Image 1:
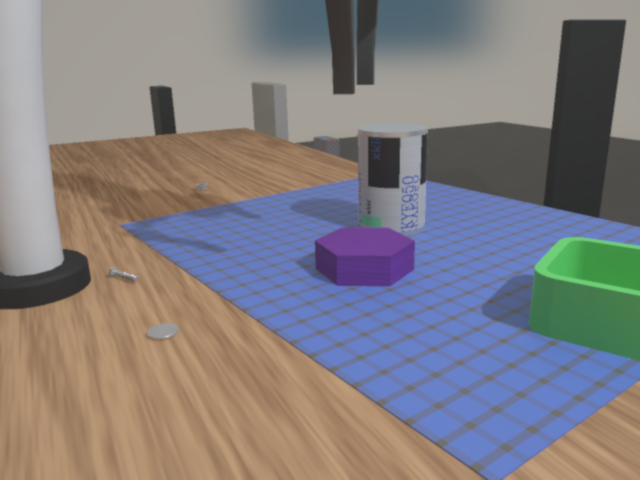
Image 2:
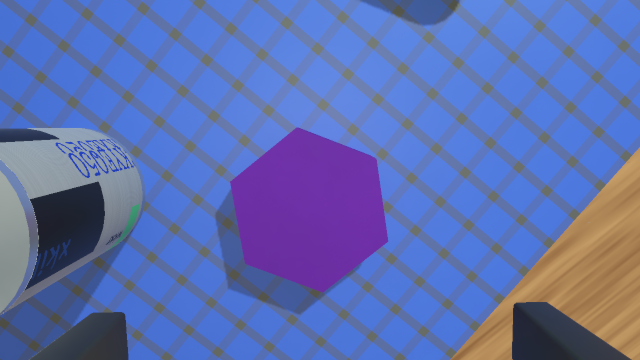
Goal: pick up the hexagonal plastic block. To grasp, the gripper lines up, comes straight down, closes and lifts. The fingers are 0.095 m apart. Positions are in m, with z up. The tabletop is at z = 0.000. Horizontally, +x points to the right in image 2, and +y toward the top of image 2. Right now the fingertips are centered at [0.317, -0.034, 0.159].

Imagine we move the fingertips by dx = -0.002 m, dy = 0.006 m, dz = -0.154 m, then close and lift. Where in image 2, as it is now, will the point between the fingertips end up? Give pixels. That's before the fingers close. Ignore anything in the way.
[313, 204]

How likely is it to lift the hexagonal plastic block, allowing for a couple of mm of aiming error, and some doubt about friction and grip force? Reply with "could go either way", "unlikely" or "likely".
likely
